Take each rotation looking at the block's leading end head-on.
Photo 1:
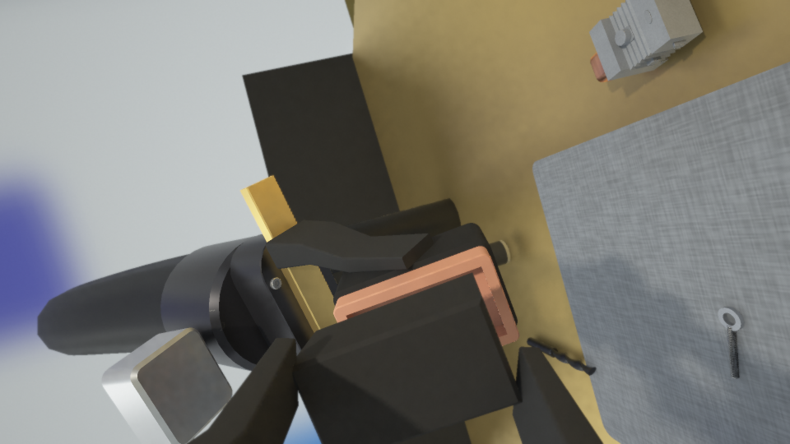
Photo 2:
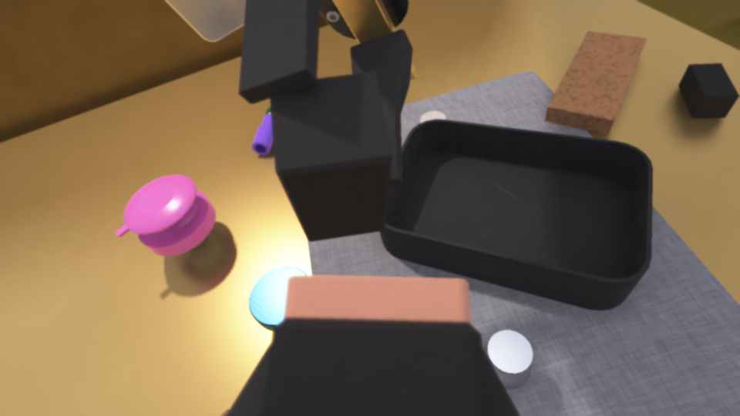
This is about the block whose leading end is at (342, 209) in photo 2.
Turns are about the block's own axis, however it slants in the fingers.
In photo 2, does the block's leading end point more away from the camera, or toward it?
toward
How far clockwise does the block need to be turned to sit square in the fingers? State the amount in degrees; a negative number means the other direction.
-24
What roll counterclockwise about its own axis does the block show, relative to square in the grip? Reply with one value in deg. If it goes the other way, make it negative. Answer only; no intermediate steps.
-24
